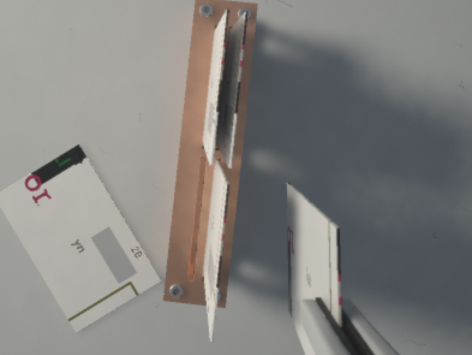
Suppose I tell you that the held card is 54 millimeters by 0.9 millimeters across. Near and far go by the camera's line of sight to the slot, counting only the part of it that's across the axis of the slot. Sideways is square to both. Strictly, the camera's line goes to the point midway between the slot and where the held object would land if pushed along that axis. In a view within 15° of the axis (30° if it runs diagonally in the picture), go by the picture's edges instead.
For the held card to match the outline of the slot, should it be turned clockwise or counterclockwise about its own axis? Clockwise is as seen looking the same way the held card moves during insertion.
Clockwise
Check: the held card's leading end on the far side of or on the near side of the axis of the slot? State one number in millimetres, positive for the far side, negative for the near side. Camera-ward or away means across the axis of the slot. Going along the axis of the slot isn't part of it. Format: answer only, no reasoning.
22.8
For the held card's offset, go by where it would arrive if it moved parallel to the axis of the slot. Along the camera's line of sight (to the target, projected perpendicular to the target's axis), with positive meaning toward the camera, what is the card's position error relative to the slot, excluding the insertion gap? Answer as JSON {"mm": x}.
{"mm": -22.8}
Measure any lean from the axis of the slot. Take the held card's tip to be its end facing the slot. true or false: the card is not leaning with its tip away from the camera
false
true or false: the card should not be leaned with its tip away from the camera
true
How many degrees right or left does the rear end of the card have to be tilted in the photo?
2.1° right.
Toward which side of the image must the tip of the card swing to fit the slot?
Left
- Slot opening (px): x=197, y=218
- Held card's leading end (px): x=288, y=245
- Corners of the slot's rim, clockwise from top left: x=201, y=156, x=206, y=157, x=193, y=280, x=187, y=279
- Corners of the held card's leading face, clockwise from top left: x=286, y=185, x=288, y=185, x=290, y=306, x=288, y=306
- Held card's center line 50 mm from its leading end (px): x=312, y=286
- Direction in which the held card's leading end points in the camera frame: [0.08, 0.07, 0.99]
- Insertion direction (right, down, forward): [0.02, 0.01, 1.00]
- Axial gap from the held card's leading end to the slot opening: 8.1 mm
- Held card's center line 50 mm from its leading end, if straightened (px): x=322, y=297
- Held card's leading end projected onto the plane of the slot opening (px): x=284, y=239
